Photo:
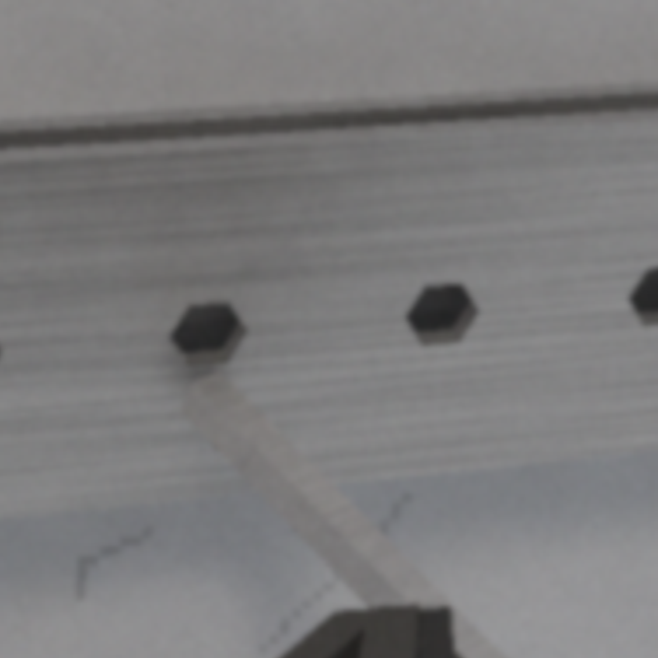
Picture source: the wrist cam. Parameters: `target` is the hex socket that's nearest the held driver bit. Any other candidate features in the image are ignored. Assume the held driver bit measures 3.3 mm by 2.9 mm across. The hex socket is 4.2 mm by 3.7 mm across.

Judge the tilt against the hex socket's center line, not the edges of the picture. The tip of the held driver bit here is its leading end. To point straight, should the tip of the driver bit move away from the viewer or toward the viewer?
away
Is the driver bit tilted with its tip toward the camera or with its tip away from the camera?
It's tilted 10° with its tip toward the camera.
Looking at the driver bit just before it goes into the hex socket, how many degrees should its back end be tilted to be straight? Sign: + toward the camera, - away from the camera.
+10°
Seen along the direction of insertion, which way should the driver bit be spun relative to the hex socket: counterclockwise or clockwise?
It should be spun clockwise.
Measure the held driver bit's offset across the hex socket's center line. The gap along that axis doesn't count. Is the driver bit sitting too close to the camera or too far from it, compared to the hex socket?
Too far
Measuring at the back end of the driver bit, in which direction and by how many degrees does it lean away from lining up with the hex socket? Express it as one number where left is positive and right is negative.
-16°
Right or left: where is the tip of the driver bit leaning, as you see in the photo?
left
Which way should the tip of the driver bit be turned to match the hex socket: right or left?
Right
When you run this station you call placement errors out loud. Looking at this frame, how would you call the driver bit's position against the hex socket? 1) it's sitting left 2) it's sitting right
1
